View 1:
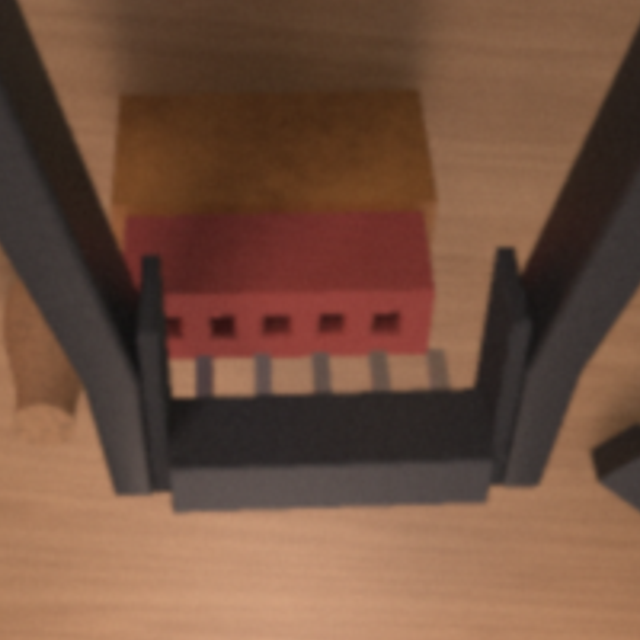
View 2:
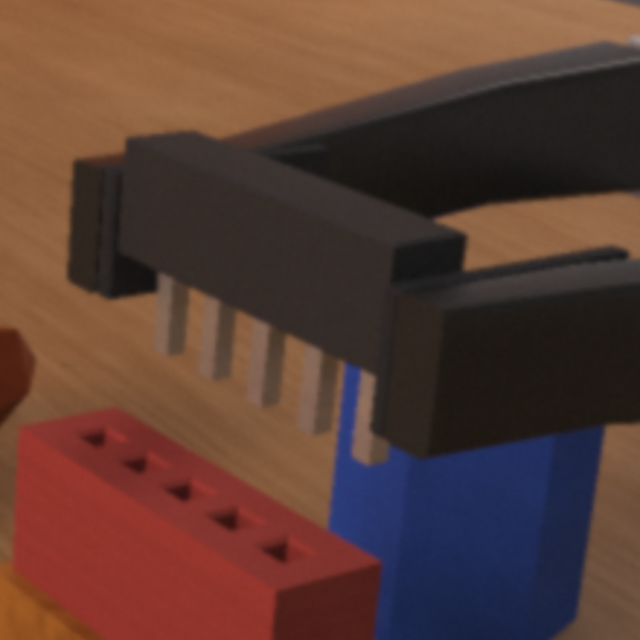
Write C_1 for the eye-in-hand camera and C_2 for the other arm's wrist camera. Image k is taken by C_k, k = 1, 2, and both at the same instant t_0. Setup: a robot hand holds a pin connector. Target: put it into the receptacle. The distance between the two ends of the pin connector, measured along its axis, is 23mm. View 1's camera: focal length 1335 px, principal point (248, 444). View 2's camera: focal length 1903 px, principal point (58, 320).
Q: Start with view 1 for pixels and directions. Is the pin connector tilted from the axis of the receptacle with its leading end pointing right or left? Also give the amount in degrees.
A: Left, 1°

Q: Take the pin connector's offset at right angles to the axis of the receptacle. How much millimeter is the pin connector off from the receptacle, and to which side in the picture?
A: 6 mm to the right

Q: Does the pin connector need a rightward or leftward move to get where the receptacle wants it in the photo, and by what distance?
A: Leftward, 6 mm

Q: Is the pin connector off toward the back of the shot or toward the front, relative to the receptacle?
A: Toward the front

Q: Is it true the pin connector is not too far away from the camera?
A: Yes

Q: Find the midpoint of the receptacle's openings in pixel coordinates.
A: (277, 326)

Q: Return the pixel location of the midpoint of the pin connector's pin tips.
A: (319, 358)

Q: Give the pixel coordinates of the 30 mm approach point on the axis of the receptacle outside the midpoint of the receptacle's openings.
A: (284, 485)

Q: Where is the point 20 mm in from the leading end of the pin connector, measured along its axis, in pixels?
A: (329, 468)

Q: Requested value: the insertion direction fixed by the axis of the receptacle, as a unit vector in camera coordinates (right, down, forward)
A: [-0.02, -0.76, 0.65]

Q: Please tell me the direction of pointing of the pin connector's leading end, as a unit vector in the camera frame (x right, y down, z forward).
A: [-0.03, -0.76, 0.65]

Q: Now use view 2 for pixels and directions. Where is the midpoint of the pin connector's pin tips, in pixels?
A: (262, 401)

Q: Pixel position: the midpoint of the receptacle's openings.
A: (187, 489)

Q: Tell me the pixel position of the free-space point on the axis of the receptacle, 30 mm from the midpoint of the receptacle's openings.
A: (208, 212)

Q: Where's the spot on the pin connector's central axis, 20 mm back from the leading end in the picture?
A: (281, 212)

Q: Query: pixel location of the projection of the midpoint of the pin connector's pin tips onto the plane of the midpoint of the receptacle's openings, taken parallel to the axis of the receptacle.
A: (253, 501)

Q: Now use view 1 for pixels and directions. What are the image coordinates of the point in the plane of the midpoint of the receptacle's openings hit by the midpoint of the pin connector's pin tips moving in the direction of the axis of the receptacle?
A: (315, 303)
